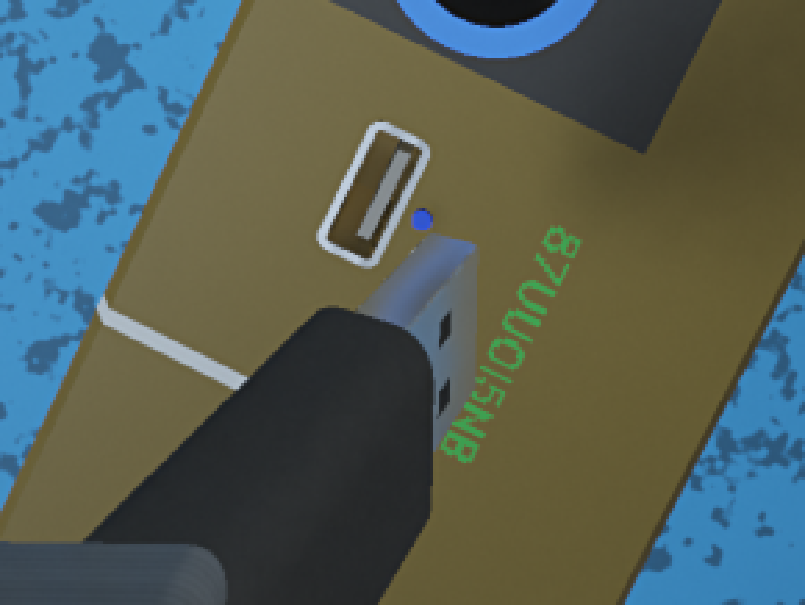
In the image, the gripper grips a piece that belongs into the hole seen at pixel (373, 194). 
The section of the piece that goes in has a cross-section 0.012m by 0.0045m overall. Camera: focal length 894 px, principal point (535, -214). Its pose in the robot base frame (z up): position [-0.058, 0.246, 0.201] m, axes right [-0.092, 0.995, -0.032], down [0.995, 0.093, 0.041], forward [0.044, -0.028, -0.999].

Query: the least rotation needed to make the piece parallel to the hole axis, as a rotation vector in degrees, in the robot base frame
[-20, -3, 0]

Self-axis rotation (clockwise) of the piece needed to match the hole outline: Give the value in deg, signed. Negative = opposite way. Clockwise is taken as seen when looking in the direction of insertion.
+24

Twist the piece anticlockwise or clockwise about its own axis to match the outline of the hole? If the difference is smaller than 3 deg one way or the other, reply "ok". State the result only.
clockwise

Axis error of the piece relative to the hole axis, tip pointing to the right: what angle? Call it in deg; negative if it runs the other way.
+19

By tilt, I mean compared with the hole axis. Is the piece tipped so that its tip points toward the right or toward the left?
Its tip points toward the right.

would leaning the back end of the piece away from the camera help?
no

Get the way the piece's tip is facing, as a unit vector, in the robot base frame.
[-0.04, 0.34, -0.94]

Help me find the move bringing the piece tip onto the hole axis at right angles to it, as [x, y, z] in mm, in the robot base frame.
[-0.5, -9.7, 0.0]
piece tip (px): (453, 309)
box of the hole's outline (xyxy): [324, 127, 424, 261]
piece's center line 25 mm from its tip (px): (240, 581)
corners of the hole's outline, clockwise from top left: (378, 127), (424, 150), (369, 261), (324, 239)
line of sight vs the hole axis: 29 deg
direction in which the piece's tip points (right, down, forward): [0.38, -0.05, 0.92]
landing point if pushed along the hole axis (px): (472, 210)
